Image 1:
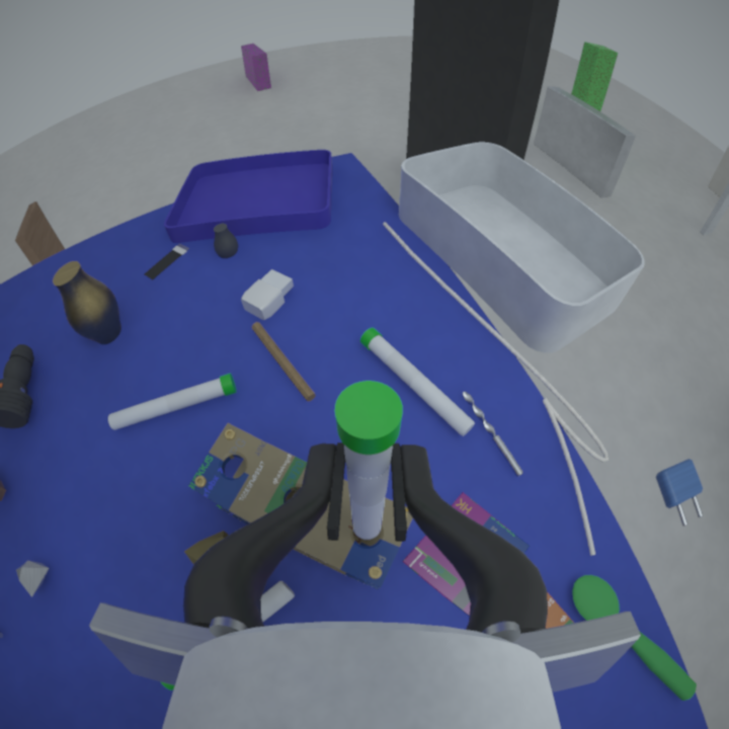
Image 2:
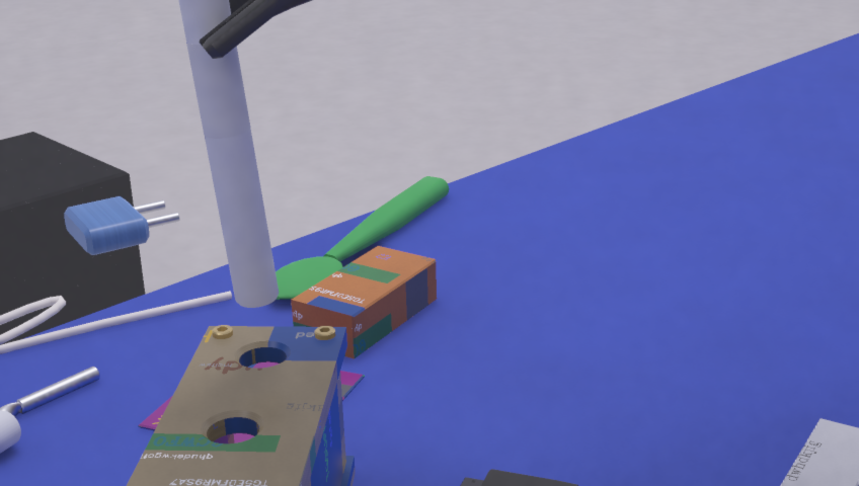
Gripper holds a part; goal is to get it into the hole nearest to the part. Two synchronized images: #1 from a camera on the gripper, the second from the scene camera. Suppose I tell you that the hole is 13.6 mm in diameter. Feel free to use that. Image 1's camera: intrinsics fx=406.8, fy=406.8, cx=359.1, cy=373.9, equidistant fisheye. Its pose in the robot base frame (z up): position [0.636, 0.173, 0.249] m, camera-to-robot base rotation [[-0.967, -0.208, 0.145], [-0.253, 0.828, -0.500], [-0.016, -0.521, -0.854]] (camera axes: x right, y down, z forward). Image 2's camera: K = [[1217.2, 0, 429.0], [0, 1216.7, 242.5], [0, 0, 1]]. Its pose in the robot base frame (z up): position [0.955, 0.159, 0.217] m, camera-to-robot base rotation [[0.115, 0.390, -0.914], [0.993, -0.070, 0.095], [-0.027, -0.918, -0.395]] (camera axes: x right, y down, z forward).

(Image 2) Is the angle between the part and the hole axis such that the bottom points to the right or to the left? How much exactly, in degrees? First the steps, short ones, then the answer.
Bottom at (257, 298)
50 mm back along its center line: (227, 130)
If it were straight, that would be at (241, 127)
The difference has a component of 14.7 px to the left
At about 3.84 px/mm, that's 14.7 / 3.84 = 3.8 mm
Its back end leans asin(3.8 / 50) = 4° that way, so its bottom points to the right
Answer: Right, 4°

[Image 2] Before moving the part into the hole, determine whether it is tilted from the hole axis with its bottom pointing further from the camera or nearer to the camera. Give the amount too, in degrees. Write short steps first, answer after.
Bottom at (257, 298)
50 mm back along its center line: (227, 130)
If it were straight, that would be at (241, 127)
The difference has a component of 0.7 px nearer to the camera
At about 1.14 px/mm, that's 0.7 / 1.14 = 0.6 mm
Its back end leans asin(0.6 / 50) = 1° that way, so its bottom points further from the camera
Answer: Further, 1°

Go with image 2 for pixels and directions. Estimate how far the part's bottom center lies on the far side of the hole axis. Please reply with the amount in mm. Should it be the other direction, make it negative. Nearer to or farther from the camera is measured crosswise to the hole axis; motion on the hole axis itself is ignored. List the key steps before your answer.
Bottom at (257, 298), hole at (262, 354)
Gap along the axis ≈ 17.7 mm
Pushed straight in, it lands at (262, 354)
Its miss has a component of 0.0 px further from the camera
Scale that way ≈ 1.64 px/mm
Offset = 0.0 / 1.64 = 0.0 mm
Answer: 0.0
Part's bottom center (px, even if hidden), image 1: (367, 526)
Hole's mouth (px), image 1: (366, 532)
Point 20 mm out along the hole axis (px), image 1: (367, 525)
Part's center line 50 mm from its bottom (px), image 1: (367, 488)
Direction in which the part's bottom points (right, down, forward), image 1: [0.01, 0.59, 0.81]
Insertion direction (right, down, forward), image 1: [0.02, 0.52, 0.85]
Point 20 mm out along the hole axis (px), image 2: (256, 291)
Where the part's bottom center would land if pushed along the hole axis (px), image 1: (366, 532)
